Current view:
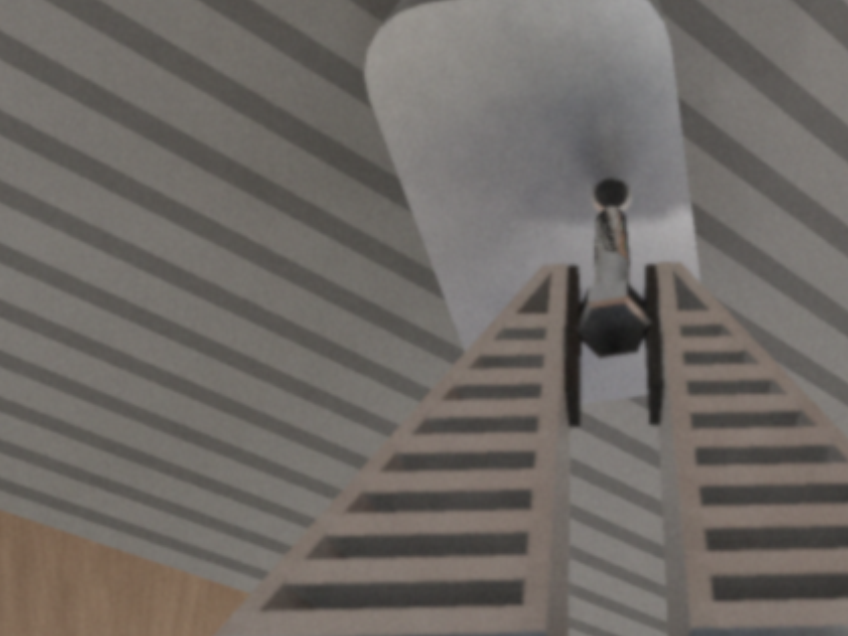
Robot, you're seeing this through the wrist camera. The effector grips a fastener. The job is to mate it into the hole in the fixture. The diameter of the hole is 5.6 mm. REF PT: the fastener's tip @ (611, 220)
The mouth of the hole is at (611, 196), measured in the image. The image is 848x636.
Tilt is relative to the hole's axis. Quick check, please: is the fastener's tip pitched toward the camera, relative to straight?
No
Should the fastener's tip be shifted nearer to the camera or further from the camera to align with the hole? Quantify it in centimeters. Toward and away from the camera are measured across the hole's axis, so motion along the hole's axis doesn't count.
further, 0.02 cm
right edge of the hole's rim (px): (628, 195)
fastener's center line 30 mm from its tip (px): (612, 319)
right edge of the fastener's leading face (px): (626, 219)
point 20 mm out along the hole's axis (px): (614, 267)
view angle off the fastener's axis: 23 deg
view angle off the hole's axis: 30 deg
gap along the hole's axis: 0.78 cm
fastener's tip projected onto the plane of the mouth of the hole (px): (610, 195)
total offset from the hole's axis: 0.03 cm
